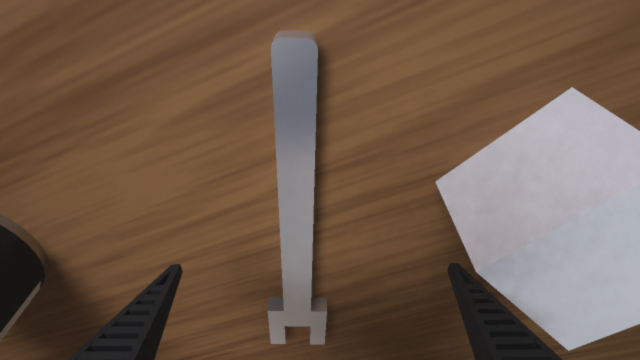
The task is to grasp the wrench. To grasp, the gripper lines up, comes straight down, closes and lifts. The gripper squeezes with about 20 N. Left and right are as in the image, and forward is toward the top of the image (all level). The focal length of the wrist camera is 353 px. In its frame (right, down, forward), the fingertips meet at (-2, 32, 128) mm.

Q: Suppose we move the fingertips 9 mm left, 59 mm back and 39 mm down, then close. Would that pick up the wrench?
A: Yes.

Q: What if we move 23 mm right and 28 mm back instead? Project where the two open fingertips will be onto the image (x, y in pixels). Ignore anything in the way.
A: (253, 312) and (490, 311)

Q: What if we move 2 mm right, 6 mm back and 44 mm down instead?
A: (217, 201) and (421, 201)

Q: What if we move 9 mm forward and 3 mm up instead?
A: (172, 258) and (457, 256)

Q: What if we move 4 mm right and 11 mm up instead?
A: (184, 293) and (470, 291)

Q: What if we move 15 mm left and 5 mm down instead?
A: (147, 256) and (405, 255)

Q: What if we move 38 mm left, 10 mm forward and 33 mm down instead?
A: (110, 191) and (340, 190)
